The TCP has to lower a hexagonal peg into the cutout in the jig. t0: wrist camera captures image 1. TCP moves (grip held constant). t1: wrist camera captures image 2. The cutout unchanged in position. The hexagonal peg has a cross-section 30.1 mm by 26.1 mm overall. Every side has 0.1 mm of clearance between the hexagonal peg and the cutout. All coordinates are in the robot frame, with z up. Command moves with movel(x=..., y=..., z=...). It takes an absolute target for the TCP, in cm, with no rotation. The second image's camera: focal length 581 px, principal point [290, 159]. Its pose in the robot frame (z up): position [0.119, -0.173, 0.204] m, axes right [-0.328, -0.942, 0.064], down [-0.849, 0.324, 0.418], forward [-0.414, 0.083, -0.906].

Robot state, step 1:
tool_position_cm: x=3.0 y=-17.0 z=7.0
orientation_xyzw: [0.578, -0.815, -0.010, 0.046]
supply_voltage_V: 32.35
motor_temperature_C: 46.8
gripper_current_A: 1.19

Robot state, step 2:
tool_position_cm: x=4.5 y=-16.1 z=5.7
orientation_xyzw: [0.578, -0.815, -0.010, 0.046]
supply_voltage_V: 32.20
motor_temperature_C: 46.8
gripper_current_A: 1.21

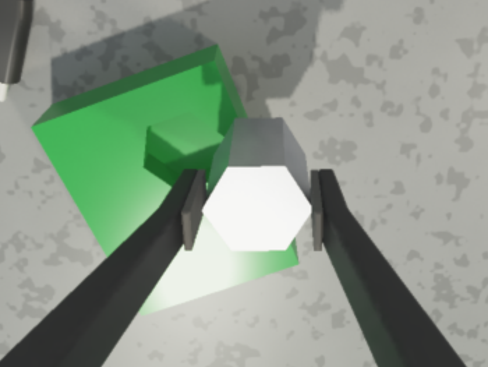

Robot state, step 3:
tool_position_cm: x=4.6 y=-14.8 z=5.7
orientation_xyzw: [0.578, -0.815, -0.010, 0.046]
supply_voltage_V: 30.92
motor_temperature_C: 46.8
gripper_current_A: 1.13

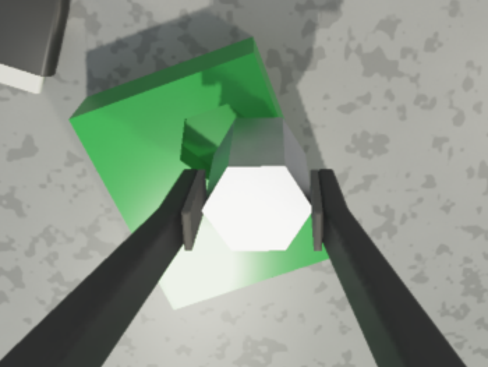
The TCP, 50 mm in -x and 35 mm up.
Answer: movel(x=-0.4, y=-14.8, z=9.2)
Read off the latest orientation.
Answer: [0.578, -0.815, -0.010, 0.046]
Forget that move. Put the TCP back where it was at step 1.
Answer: movel(x=3.0, y=-17.0, z=7.0)
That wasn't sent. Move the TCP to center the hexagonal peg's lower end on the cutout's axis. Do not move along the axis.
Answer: movel(x=5.1, y=-13.6, z=5.7)
